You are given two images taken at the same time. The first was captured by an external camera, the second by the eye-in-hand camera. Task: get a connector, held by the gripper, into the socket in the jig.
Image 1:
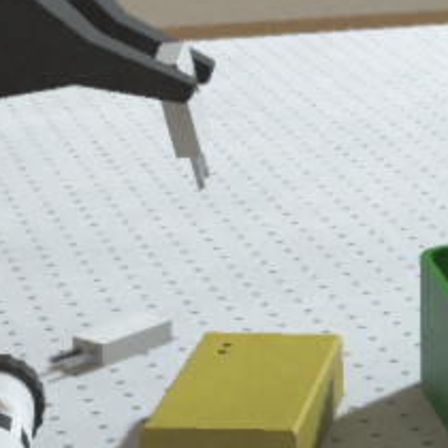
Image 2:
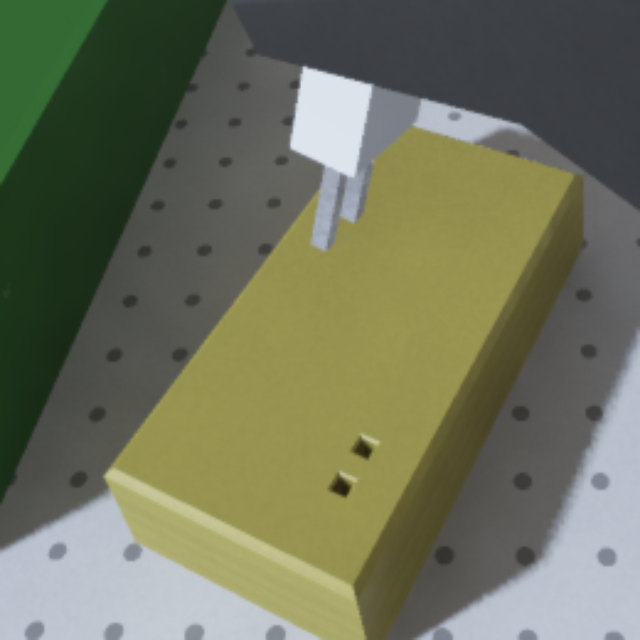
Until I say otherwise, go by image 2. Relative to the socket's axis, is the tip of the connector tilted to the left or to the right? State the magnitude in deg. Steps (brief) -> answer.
Tip at [337, 229]
10 mm back along its center line: [355, 136]
If it were straight, that would be at [322, 148]
The difference has a component of 35.2 px to the right
At about 11.95 px/mm, that's 35.2 / 11.95 = 2.9 mm
Its top leans asin(2.9 / 10) = 17° that way, so its tip points to the left
Answer: left, 17°

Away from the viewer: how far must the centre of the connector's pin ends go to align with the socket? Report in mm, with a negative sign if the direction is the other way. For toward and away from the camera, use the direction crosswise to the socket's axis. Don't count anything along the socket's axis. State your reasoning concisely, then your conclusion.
Image 2: tip at [337, 229], socket at [354, 465]
Image 1: tip at [204, 182], socket at [223, 348]
Let g be the gap along the axis, d the offset away from image 2's camera, and s the offset to the right in image 2
s ≈ 2.9 mm
In image 2 it looks 19.5 mm out along the axis: 0.52 g + 0.85 d - 0.02 s = 19.5
In image 1 it looks 38.7 mm out along the axis: 0.95 g - 0.29 d - 0.15 s = 38.7
Solving: g = 40.6 mm, d = -1.8 mm
Answer: 1.8

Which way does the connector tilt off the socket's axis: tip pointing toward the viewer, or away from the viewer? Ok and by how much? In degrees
toward, 8°

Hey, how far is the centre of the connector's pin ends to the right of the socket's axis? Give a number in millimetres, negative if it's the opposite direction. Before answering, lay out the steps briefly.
Tip at [337, 229], socket at [354, 465]
Gap along the axis ≈ 40.8 mm
Pushed straight in, it lands at [382, 474]
Its miss has a component of 26.3 px to the right
Scale that way ≈ 8.99 px/mm
Offset = 26.3 / 8.99 = 2.9 mm
Answer: 2.9
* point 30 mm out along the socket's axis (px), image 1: [220, 226]
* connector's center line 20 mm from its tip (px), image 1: [183, 108]
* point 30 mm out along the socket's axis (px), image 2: [318, 296]
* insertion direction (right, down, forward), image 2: [0.09, 0.77, 0.63]
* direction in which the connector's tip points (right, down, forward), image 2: [-0.18, 0.86, 0.47]
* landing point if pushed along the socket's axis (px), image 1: [208, 348]

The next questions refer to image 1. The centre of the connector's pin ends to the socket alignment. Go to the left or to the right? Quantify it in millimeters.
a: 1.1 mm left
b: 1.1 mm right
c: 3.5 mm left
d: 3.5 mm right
d

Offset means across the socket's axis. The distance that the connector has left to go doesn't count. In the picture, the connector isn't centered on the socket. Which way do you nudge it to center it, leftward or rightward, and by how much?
Rightward, 3.5 mm
